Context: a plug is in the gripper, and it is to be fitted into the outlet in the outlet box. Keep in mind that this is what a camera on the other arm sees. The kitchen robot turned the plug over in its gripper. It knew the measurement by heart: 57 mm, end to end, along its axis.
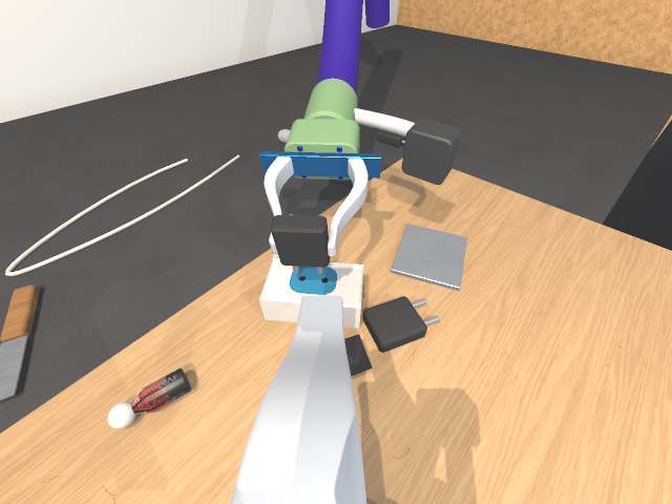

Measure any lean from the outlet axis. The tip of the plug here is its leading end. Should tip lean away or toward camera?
toward
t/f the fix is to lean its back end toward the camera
false
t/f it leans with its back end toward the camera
true
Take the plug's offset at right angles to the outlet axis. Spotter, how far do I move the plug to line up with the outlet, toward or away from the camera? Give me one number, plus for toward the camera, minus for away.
-5 mm
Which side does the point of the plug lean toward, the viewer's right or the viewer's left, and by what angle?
The viewer's right, 3°
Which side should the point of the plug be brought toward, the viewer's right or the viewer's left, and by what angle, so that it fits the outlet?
The viewer's left, 3°
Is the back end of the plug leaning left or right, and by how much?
Left, 3°
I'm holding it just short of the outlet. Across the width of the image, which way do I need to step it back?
To the right.
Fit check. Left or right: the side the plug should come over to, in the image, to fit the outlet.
Right
